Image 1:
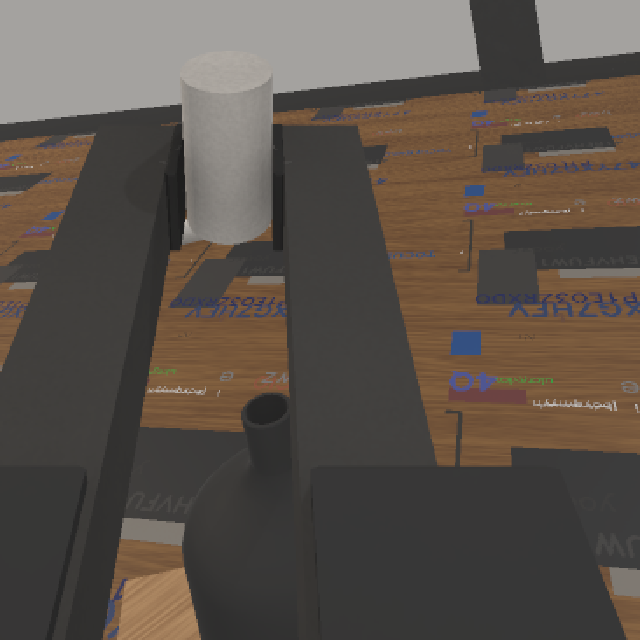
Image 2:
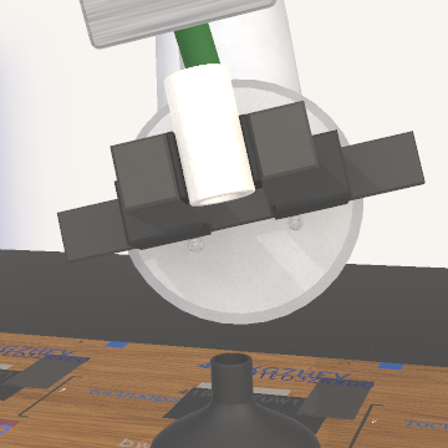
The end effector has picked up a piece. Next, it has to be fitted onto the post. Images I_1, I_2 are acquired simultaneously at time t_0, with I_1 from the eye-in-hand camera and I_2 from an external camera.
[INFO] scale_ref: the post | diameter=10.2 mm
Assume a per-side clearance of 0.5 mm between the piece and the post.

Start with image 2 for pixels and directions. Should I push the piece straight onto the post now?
Not yet. Swing the piece's top 10° to the right and 16° toward the viewer, pivoting on its lower end. Shift the piece 0.6 mm to the right. Then push it straight on.
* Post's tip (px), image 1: (266, 409)
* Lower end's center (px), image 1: (229, 216)
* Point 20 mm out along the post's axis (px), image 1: (246, 313)
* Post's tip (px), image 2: (231, 358)
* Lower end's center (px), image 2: (222, 198)
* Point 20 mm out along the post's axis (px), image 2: (228, 279)
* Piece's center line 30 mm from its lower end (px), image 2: (196, 76)
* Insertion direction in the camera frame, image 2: [0.05, 0.98, 0.20]
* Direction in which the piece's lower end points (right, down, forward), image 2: [0.21, 0.97, -0.09]
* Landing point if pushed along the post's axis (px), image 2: (228, 358)
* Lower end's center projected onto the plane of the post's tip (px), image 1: (269, 409)

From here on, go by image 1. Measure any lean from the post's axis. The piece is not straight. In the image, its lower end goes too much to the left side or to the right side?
left

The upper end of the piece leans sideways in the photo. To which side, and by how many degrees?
Right, 8°
